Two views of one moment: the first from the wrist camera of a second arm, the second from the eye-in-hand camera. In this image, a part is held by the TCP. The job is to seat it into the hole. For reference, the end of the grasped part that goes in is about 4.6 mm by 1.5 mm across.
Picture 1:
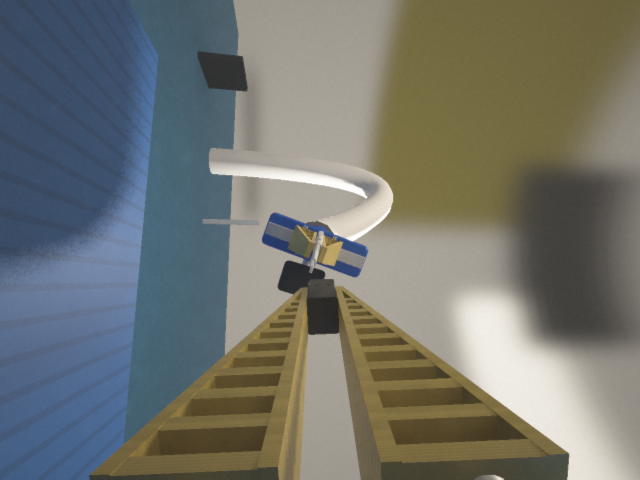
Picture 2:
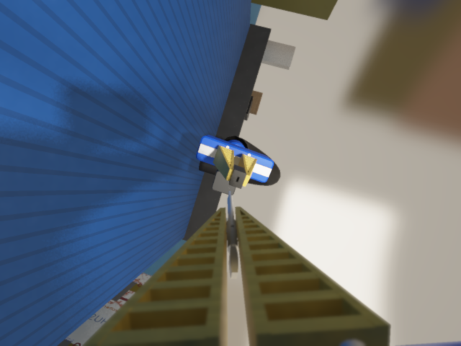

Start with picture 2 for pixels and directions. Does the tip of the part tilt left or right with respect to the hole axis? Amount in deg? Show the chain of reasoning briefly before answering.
Tip at (229, 193)
50 mm back along its center line: (232, 235)
If it were straight, that would be at (229, 221)
The difference has a component of 1.6 px right
At about 1.71 px/mm, that's 1.6 / 1.71 = 0.9 mm
Its back end leans asin(0.9 / 50) = 1° that way, so its tip points left
Answer: 1° left
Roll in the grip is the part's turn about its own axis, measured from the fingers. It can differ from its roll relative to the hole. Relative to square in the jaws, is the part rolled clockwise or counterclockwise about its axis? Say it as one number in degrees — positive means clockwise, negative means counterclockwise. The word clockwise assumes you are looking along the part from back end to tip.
9
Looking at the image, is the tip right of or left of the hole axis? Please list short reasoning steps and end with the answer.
Tip at (229, 193), hole at (237, 179)
Gap along the axis ≈ 28.6 mm
Pushed straight in, it lands at (229, 183)
Its miss has a component of 8.4 px left
Scale that way ≈ 1.05 px/mm
Offset = 8.4 / 1.05 = 8.0 mm
Answer: left
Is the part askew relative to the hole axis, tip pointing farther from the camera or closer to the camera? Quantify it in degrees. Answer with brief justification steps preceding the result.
If it were straight, the part would be seen about 19° from end-on
It's seen about 30° from end-on
Its back end leans 30 - 19 = 11° farther from the camera, so its tip points closer to the camera
Answer: 11° closer
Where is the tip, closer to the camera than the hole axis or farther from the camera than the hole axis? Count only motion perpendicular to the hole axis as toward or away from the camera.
farther
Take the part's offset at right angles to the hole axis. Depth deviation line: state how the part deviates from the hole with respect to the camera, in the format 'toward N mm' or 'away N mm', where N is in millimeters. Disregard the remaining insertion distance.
away 3.6 mm
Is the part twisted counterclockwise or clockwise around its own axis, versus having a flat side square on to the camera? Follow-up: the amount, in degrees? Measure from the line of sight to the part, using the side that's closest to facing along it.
Can't tell exactly from this view: somewhere between 50° clockwise and 1° counterclockwise. I'd look again from closer, or from another side.
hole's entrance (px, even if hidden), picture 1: (322, 294)
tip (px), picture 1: (311, 269)
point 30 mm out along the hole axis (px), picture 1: (321, 278)
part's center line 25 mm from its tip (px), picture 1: (315, 254)
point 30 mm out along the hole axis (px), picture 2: (239, 188)
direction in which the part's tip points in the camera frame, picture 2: [-0.03, -0.41, 0.91]
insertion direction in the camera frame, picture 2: [0.00, -0.22, 0.97]
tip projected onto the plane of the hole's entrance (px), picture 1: (309, 282)
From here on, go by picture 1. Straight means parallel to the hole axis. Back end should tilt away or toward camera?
away
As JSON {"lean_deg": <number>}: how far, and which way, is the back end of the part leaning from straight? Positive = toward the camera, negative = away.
{"lean_deg": 11}
